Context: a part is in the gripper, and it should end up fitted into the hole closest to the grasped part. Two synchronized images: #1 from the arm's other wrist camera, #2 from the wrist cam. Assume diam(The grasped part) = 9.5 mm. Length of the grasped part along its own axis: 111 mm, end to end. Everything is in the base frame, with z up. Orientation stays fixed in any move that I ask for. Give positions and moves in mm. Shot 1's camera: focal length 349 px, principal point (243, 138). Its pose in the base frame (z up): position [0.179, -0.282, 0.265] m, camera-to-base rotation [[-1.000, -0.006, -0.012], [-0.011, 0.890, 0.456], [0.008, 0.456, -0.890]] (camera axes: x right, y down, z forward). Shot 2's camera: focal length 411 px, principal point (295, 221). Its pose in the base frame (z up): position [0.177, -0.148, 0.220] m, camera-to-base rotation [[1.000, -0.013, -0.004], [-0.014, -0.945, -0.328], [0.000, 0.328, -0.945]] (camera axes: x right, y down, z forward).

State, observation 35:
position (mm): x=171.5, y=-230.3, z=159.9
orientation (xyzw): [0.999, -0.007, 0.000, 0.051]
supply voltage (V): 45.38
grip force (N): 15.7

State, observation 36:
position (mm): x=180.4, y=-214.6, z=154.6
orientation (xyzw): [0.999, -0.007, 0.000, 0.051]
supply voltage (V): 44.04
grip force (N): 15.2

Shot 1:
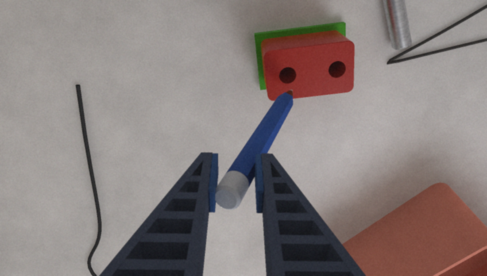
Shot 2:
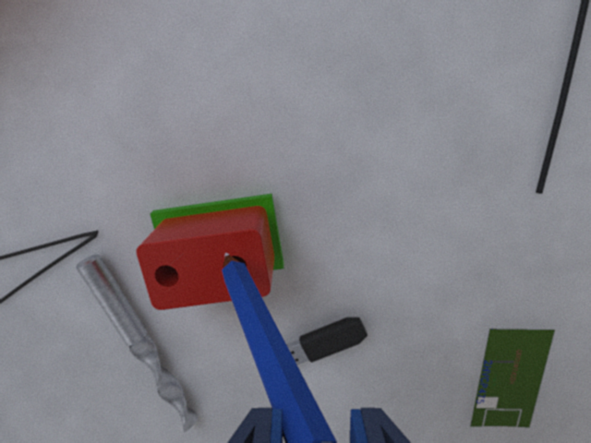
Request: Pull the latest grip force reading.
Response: 15.2 N
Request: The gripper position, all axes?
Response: x=180.4, y=-214.6, z=154.6
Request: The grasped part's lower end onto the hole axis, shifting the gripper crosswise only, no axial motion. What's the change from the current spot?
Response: x=2.5, y=-7.6, z=0.0
